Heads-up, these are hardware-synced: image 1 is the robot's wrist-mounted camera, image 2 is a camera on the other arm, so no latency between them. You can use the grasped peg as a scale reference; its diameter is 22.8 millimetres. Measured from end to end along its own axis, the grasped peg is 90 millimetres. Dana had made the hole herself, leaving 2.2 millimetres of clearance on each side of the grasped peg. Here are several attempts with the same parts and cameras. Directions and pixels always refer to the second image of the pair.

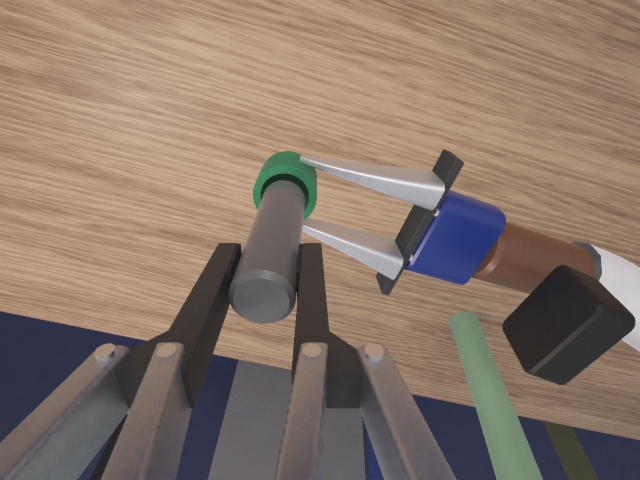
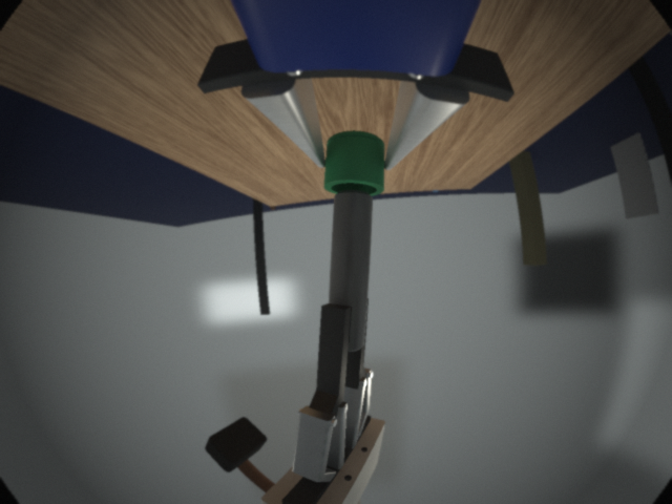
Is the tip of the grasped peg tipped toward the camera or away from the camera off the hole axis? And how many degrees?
0°

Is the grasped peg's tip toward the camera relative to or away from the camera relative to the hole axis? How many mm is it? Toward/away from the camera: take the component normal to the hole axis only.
0 mm

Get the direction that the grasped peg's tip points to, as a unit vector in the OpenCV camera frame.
[0.06, -1.00, 0.01]

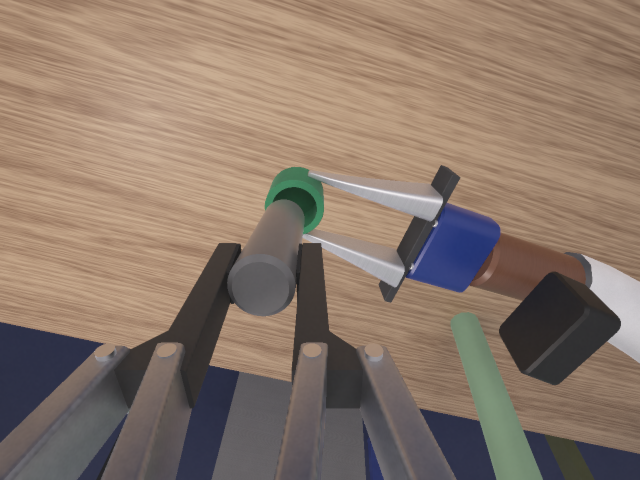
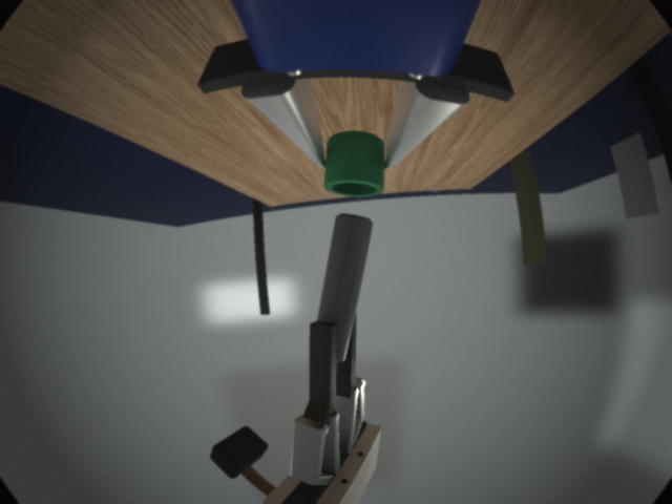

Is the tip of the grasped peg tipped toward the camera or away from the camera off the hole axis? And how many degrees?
Toward, 3°

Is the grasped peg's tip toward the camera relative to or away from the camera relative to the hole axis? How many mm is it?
Away, 4 mm

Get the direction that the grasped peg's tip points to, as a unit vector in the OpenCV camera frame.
[0.18, -0.98, -0.05]

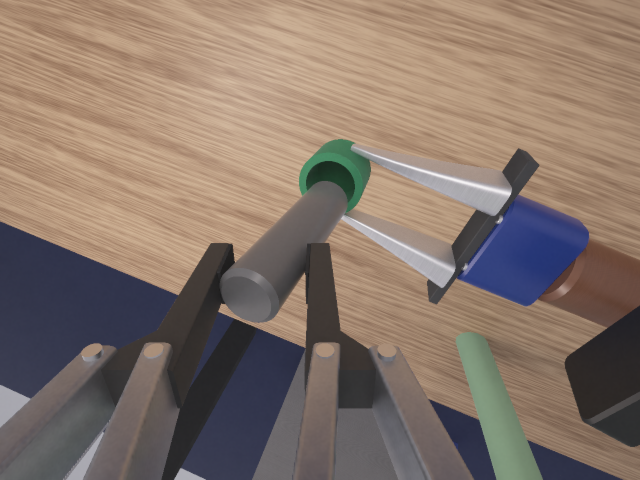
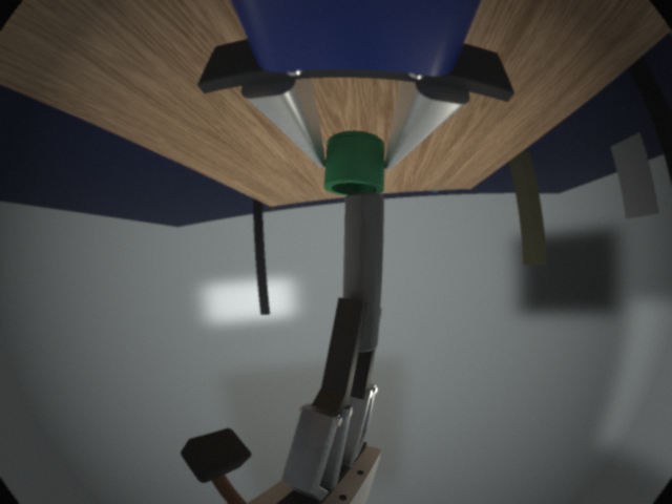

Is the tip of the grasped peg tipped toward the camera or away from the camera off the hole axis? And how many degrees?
Toward, 4°

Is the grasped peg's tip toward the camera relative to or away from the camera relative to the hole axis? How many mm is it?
Toward, 2 mm

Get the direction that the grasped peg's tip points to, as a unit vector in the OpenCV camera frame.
[0.03, -1.00, -0.06]

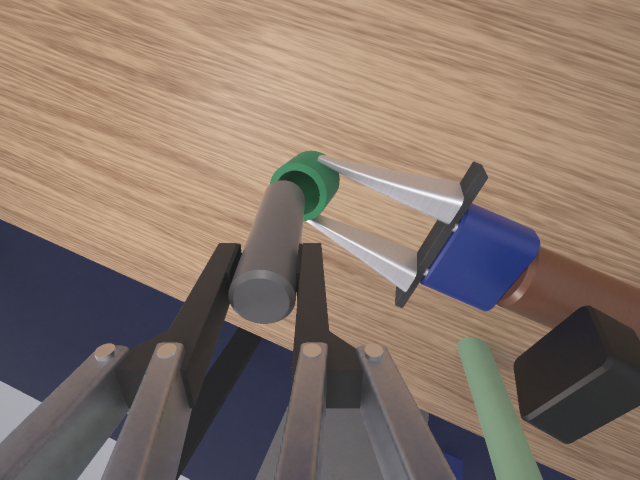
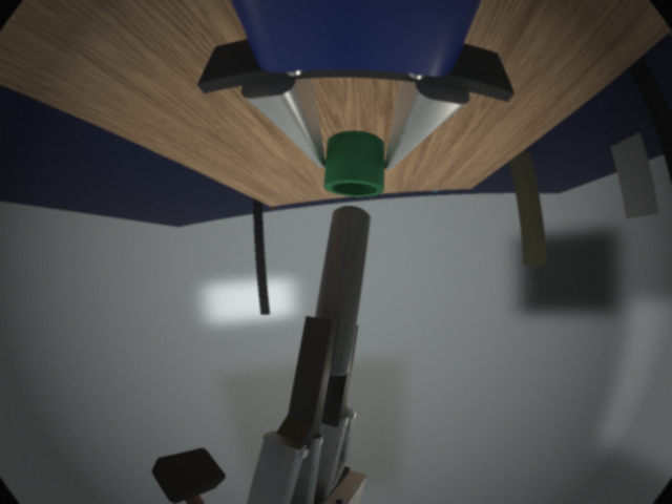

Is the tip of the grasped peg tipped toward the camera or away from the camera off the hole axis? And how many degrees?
Away, 16°

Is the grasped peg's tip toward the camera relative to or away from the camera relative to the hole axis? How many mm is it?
Away, 3 mm

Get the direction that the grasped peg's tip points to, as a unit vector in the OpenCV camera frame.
[0.16, -0.95, 0.28]
